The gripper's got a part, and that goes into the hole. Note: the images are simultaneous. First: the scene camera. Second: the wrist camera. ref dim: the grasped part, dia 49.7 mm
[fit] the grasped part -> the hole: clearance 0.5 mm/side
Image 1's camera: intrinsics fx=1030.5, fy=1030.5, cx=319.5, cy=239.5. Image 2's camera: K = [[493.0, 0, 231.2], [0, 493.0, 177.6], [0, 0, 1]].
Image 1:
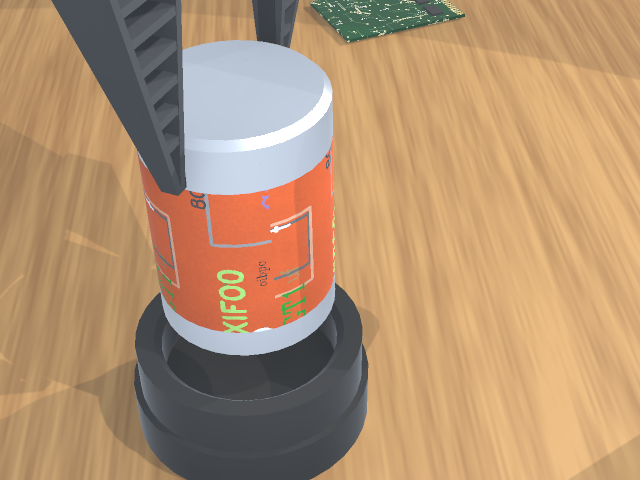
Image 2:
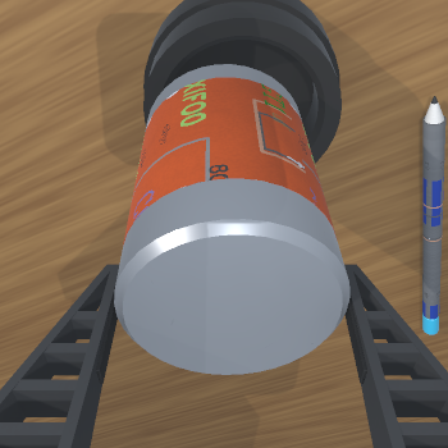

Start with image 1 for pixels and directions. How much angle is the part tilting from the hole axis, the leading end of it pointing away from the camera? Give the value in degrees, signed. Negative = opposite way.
2

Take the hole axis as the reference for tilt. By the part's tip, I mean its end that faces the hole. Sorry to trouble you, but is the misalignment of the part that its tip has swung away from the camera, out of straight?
Yes

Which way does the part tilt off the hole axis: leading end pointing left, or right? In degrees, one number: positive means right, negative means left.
1

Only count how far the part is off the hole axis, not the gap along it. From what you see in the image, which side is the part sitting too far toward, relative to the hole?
The right

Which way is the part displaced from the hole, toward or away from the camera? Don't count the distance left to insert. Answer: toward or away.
away
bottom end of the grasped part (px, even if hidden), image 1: [249, 297]
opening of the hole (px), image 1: [249, 330]
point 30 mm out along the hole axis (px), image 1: [243, 249]
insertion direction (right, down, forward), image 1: [0.01, 0.78, 0.62]
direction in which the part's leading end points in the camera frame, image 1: [0.02, 0.76, 0.65]
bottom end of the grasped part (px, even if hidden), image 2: [224, 133]
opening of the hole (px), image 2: [242, 115]
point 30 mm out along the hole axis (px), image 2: [244, 169]
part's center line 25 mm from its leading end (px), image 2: [226, 180]
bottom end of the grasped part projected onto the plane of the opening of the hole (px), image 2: [224, 121]
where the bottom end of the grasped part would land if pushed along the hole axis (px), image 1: [250, 315]
